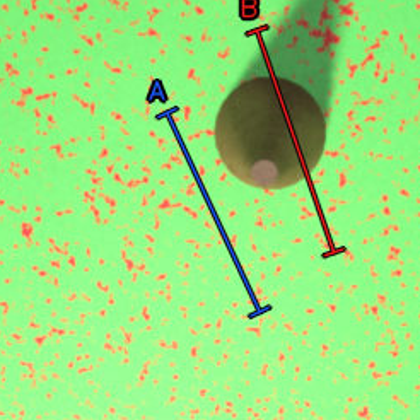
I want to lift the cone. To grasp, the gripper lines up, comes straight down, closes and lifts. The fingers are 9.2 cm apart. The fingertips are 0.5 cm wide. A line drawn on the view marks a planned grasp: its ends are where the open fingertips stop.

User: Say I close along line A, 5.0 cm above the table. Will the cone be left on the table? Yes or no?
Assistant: Yes
